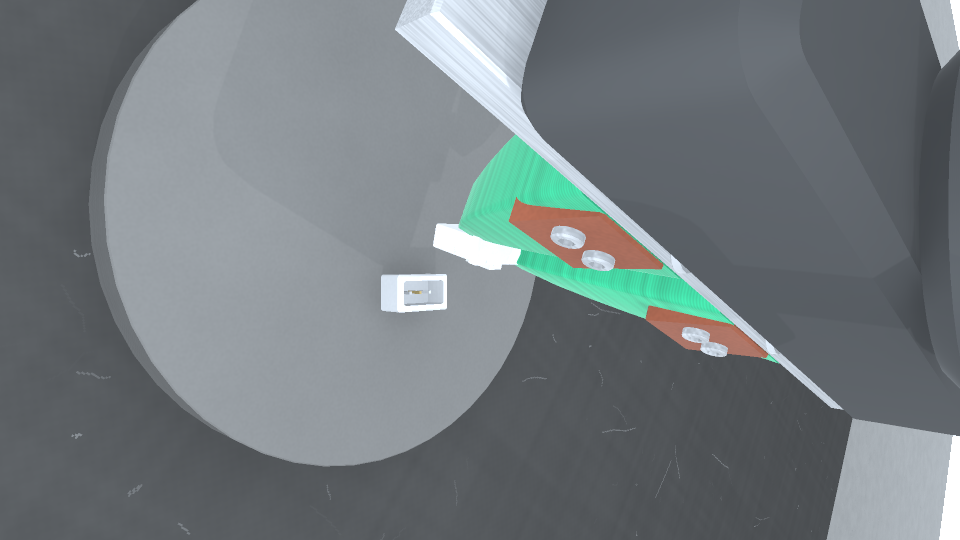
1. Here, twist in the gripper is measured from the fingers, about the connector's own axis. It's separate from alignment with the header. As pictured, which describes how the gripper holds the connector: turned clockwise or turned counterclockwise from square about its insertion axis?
It's held turned counterclockwise from square.

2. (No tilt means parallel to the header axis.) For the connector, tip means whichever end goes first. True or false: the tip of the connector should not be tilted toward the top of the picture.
True

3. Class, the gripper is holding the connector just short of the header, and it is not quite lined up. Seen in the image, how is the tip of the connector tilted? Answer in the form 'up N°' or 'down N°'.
up 15°

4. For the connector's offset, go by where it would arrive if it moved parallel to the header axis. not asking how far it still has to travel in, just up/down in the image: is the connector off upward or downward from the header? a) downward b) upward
b

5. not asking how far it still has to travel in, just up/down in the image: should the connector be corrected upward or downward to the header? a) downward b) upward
a

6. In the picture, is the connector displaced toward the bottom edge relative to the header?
No
